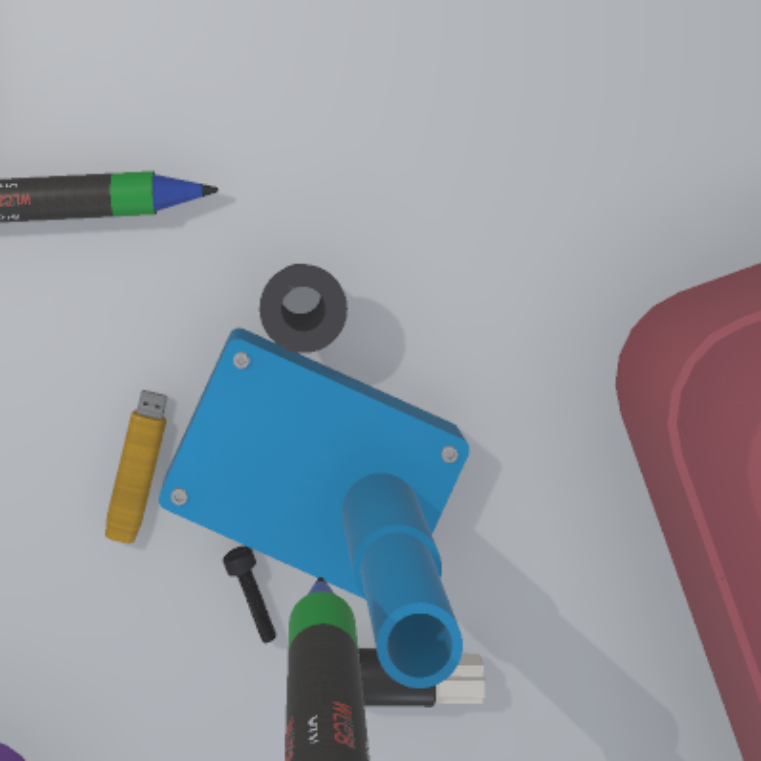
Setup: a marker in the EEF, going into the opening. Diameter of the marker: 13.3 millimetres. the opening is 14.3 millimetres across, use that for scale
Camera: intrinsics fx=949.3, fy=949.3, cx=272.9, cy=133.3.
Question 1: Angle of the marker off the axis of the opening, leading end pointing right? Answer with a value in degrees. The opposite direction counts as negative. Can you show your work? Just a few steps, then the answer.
Leading end at (320, 579)
50 mm back along its center line: (325, 720)
If it were straight, that would be at (338, 725)
The difference has a component of 11.0 px left
At about 6.02 px/mm, that's 11.0 / 6.02 = 1.8 mm
Its rear end leans asin(1.8 / 50) = 2° that way, so its leading end points right
=> 2
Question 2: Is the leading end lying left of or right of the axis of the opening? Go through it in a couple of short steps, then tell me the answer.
Leading end at (320, 579), opening at (419, 645)
Gap along the axis ≈ 1.4 mm
Pushed straight in, it lands at (320, 576)
Its miss has a component of 83.1 px left
Scale that way ≈ 4.54 px/mm
Offset = 83.1 / 4.54 = 18.3 mm
=> left
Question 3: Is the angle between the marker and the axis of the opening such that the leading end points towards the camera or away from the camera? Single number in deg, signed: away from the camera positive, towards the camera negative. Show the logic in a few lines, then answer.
Leading end at (320, 579)
50 mm back along its center line: (325, 720)
If it were straight, that would be at (338, 725)
The difference has a component of 7.3 px towards the camera
At about 5.97 px/mm, that's 7.3 / 5.97 = 1.2 mm
Its rear end leans asin(1.2 / 50) = 1° that way, so its leading end points away from the camera
=> 1
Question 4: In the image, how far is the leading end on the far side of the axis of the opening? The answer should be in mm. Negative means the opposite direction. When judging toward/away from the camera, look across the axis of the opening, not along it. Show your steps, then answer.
Leading end at (320, 579), opening at (419, 645)
Gap along the axis ≈ 1.4 mm
Pushed straight in, it lands at (320, 576)
Its miss has a component of 88.0 px towards the camera
Scale that way ≈ 4.5 px/mm
Offset = 88.0 / 4.5 = 19.6 mm
=> -19.6
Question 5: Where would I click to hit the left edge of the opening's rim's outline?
(388, 652)
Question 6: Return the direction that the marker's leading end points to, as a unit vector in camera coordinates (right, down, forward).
[0.03, 0.00, 1.00]
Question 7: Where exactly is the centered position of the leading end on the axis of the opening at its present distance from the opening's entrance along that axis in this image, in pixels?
(420, 649)
